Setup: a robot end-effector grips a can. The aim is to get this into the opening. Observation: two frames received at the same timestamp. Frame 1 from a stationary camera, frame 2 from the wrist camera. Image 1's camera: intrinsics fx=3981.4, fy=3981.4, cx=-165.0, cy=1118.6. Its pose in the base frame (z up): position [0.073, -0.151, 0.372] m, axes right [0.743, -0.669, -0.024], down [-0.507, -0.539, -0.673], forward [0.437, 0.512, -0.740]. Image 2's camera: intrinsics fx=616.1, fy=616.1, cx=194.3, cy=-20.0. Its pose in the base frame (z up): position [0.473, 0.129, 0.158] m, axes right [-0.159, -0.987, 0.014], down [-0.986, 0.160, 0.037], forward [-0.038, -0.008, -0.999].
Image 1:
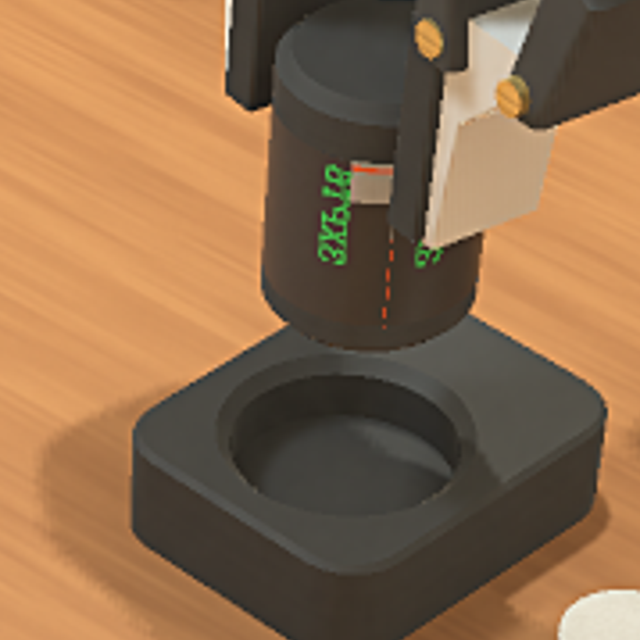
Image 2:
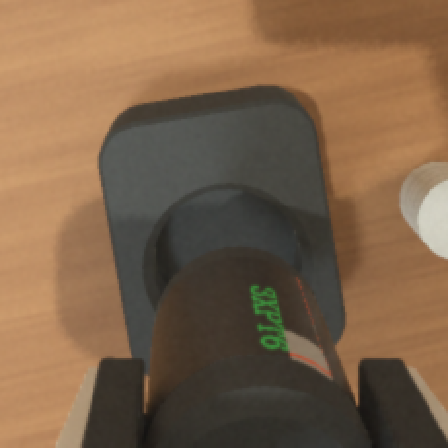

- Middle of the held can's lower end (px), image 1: x=367, y=295
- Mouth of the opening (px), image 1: x=345, y=433
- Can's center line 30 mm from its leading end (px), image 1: x=385, y=100
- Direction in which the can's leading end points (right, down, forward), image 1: [0.02, 0.67, 0.74]
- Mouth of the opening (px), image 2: x=228, y=267
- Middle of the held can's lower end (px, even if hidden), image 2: x=236, y=322
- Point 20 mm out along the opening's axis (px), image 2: x=236, y=325
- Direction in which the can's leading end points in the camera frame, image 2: [-0.01, -0.04, 1.00]
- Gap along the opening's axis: 22 mm
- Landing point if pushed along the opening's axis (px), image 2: x=228, y=260
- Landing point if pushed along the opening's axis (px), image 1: x=355, y=429
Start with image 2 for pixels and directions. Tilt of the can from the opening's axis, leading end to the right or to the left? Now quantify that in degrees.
0 degrees
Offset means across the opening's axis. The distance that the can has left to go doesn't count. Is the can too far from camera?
No
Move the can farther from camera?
Yes
